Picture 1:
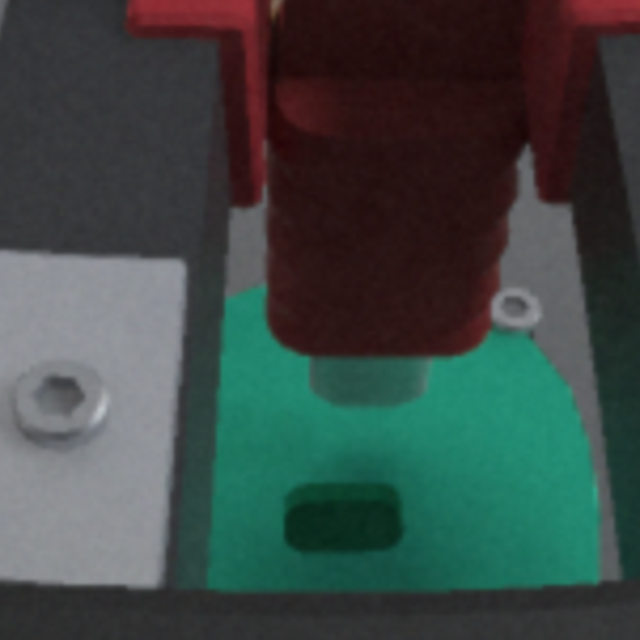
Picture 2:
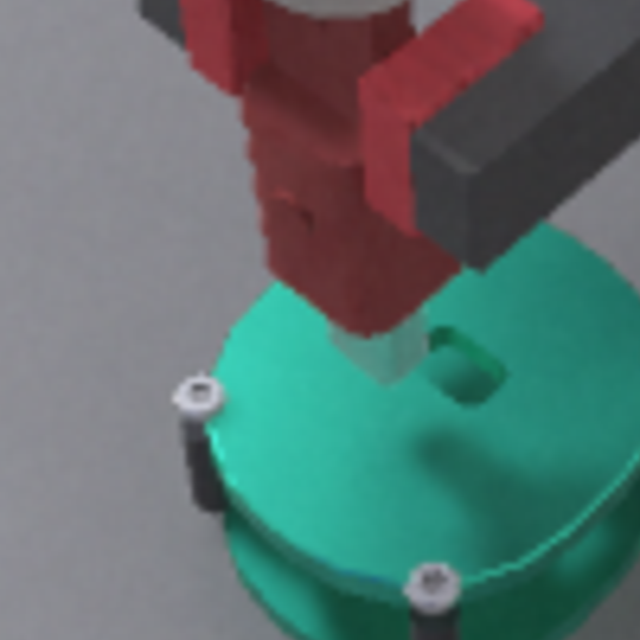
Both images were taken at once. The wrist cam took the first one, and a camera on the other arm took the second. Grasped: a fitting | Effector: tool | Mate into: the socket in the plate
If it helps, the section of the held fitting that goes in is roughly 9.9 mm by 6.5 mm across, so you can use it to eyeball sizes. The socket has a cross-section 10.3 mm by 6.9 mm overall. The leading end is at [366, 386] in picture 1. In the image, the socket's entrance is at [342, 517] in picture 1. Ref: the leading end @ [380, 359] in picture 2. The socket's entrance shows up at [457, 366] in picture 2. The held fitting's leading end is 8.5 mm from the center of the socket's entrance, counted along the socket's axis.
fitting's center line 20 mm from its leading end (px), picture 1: [379, 252]
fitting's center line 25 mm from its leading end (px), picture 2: [361, 204]
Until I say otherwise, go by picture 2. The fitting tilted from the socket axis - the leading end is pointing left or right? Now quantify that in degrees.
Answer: 2 degrees right
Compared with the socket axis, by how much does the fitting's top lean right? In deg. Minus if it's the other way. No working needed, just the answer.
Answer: -2
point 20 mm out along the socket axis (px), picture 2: [453, 249]
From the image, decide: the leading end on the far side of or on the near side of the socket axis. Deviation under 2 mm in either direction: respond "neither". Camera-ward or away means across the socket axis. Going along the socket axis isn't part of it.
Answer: near side
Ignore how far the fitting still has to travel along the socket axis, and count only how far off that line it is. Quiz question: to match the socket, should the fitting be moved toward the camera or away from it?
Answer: Away from it
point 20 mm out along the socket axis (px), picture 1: [344, 411]
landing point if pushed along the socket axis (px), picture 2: [384, 407]
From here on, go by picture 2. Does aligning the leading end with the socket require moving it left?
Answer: no
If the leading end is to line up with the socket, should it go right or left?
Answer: right
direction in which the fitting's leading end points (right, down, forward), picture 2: [0.04, 0.70, 0.71]
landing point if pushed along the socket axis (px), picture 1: [364, 431]
